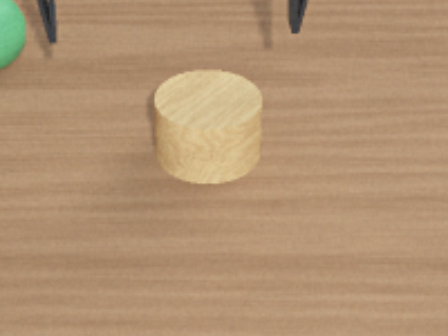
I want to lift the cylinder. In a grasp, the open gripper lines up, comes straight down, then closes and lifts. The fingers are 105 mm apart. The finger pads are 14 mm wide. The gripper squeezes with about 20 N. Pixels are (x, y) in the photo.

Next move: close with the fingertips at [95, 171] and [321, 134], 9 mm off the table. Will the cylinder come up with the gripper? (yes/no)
yes
